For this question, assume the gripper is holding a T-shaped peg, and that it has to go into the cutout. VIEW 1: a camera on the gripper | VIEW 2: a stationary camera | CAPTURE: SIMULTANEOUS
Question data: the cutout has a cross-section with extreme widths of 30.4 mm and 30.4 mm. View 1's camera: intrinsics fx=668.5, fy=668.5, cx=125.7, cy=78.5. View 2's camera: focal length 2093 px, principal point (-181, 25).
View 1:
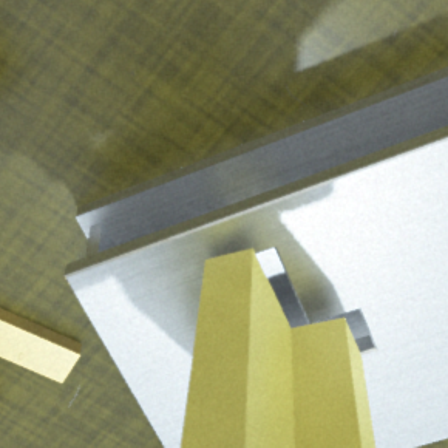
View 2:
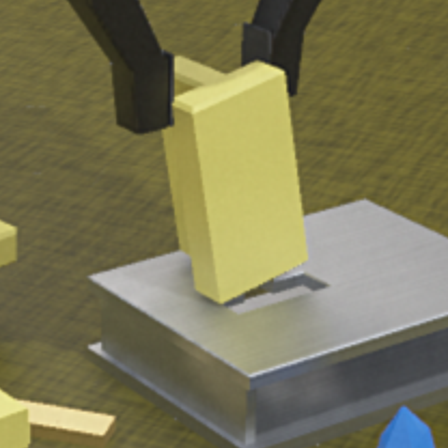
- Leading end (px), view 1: (258, 310)
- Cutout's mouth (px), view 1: (277, 316)
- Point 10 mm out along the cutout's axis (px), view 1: (287, 354)
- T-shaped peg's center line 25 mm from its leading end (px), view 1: (255, 422)
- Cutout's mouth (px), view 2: (248, 278)
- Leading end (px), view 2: (229, 266)
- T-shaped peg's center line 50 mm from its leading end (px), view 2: (205, 101)
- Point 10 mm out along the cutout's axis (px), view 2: (248, 244)
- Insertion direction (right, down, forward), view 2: [0.04, 0.95, 0.31]
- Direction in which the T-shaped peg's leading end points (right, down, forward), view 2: [0.20, 0.91, 0.37]
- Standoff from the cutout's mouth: 2.4 mm
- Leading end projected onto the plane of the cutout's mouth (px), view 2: (228, 274)
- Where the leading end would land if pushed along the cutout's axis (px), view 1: (256, 301)
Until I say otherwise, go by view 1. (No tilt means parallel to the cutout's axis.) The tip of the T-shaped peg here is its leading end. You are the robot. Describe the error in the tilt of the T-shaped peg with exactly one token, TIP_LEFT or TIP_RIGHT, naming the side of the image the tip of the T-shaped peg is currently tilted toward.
TIP_RIGHT
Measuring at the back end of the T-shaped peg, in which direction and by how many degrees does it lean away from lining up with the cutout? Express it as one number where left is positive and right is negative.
+10°
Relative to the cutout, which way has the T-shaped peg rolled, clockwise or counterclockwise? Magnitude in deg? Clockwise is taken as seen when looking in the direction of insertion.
Counterclockwise, 1°
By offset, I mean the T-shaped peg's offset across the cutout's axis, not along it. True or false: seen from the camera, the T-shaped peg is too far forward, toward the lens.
True
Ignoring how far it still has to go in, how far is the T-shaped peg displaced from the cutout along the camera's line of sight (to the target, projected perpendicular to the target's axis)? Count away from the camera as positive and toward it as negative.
-4.5 mm
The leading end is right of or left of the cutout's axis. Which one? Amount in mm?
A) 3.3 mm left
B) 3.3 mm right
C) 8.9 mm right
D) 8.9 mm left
A
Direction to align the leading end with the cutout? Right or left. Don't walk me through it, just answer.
Right
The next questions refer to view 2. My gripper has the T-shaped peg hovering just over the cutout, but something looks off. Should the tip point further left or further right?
Further left.
